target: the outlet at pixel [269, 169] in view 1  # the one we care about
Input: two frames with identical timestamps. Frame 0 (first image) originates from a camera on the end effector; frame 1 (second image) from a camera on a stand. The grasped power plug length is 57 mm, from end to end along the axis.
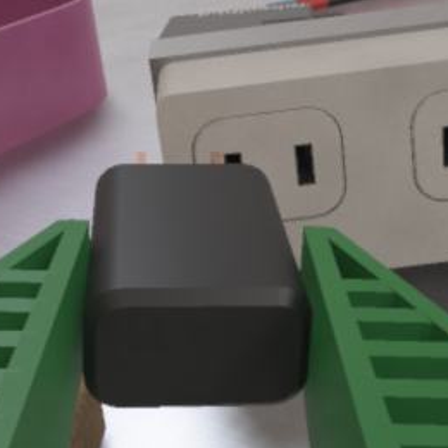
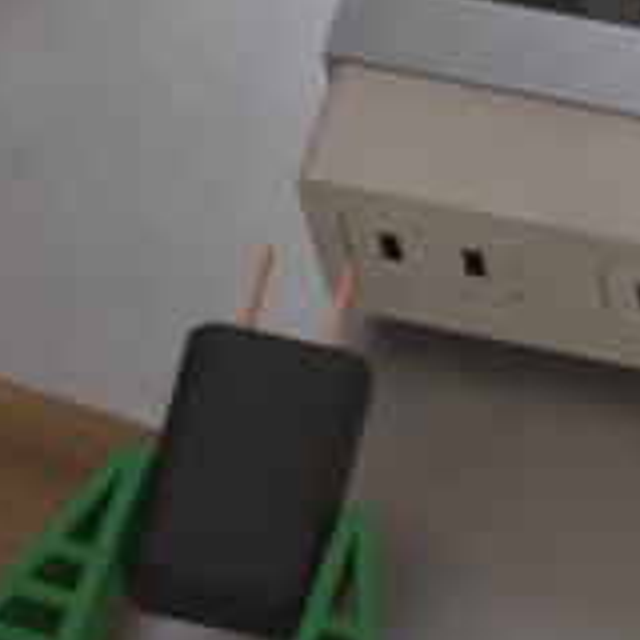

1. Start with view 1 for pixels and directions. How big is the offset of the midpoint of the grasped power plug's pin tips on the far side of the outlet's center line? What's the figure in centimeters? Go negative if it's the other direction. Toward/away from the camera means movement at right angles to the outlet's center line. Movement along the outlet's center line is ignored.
-0.47
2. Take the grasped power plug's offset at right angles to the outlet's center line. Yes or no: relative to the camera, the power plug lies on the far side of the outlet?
No
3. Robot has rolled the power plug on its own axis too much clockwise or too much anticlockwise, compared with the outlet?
clockwise
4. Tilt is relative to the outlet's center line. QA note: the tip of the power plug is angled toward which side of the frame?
Left
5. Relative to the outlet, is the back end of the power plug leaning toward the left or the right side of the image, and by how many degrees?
Toward the right side, 3 degrees
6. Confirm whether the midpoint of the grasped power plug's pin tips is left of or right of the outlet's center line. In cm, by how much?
Left, 1.60 cm
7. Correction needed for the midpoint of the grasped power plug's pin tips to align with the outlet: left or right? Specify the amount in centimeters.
Right, 1.60 cm
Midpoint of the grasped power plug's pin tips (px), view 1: (178,168)
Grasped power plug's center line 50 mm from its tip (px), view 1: (195,322)
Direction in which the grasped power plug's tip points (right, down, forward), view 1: [-0.08, -0.34, 0.94]
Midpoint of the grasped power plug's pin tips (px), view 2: (310,257)
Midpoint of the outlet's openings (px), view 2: (432,255)
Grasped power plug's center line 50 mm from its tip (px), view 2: (227,564)
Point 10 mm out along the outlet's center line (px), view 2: (414,313)
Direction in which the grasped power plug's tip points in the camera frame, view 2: [0.15, -0.89, 0.42]
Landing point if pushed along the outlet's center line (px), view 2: (323,217)
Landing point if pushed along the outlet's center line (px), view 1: (178,153)
